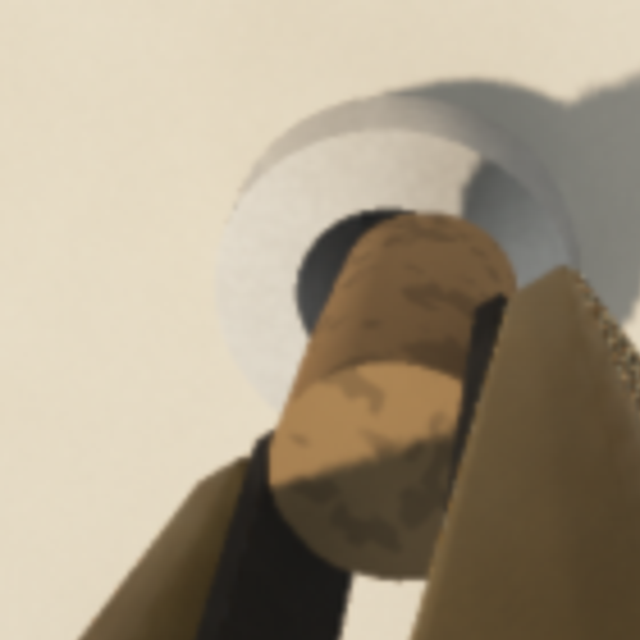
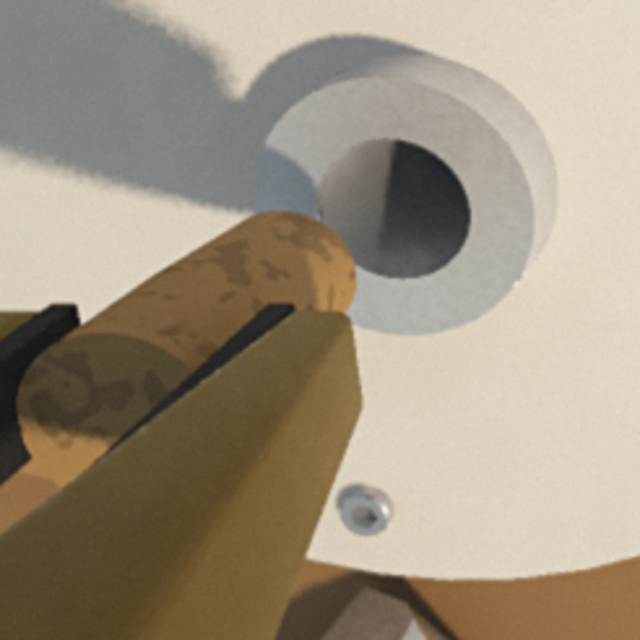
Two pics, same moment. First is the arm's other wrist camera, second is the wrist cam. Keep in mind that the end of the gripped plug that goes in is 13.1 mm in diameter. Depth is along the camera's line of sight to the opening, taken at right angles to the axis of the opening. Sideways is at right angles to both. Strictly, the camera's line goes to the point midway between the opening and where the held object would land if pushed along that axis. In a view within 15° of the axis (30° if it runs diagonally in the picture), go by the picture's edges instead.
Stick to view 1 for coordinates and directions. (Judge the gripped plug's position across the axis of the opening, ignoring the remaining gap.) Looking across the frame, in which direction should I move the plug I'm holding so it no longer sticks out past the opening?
To the left.
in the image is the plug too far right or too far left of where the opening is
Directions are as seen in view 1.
too far right
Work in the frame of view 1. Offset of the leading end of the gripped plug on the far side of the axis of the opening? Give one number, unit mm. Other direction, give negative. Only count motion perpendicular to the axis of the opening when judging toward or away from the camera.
-5.2
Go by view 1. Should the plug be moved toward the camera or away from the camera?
away from the camera
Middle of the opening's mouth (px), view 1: (393, 298)
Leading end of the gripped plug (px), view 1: (430, 292)
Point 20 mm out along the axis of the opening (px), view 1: (361, 440)
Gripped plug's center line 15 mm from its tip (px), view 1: (408, 403)
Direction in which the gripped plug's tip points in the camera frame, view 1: [0.00, -0.26, 0.97]
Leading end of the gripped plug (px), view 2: (288, 272)
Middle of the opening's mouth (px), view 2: (394, 209)
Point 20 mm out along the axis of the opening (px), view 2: (281, 315)
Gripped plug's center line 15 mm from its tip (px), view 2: (188, 362)
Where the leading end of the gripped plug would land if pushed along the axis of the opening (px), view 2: (336, 229)
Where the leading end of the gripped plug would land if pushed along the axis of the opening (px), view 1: (440, 237)
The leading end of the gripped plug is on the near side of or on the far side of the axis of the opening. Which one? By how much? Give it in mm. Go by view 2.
5.3 mm to the far side
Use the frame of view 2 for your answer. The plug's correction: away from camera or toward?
Toward the camera.
